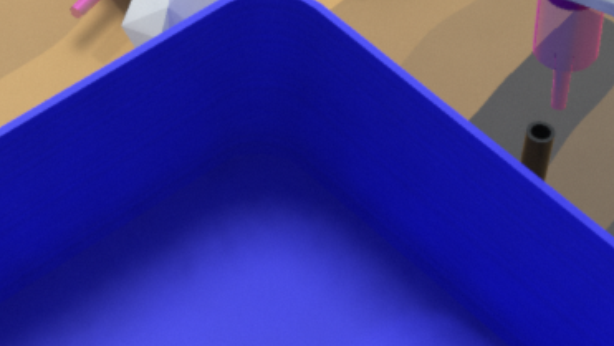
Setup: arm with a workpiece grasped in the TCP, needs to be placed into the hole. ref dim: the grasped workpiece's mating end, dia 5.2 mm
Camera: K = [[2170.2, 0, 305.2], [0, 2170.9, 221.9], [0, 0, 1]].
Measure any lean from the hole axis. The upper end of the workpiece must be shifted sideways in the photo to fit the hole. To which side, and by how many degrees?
Right, 3°
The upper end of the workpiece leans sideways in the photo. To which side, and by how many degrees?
Left, 3°
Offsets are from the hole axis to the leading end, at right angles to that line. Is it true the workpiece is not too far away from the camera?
Yes
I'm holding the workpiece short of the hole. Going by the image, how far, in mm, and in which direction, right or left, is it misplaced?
3 mm, right
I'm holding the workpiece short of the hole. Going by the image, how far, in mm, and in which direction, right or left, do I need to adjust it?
3 mm, left
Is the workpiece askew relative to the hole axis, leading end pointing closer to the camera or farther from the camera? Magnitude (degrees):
farther, 1 deg
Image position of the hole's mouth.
[540, 131]
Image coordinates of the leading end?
[558, 105]
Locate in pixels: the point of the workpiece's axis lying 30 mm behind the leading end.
[567, 29]
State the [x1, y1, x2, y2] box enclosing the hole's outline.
[530, 124, 551, 139]
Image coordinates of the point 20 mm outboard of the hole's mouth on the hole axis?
[550, 83]
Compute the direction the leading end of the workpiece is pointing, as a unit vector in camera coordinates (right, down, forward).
[0.00, 0.64, 0.77]
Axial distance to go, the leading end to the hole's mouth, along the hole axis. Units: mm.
14 mm
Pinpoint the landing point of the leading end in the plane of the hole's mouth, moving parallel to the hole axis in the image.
[551, 137]
